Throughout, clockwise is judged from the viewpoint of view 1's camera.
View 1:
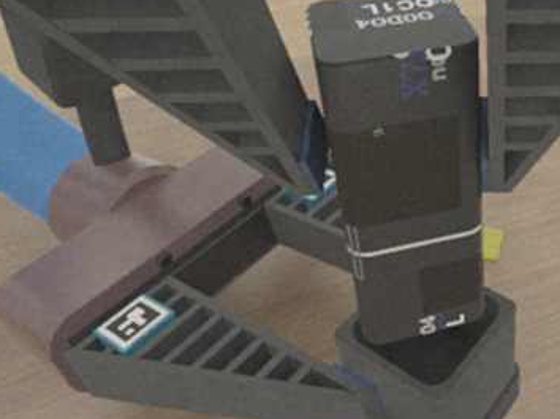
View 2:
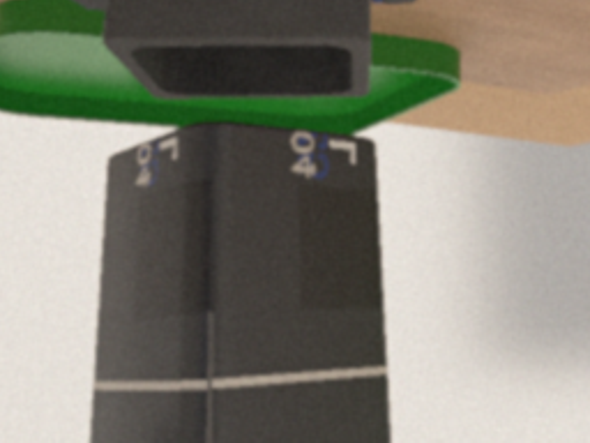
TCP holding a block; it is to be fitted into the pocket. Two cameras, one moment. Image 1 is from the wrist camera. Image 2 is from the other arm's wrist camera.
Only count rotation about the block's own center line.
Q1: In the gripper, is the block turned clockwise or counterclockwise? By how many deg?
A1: Counterclockwise, 17°
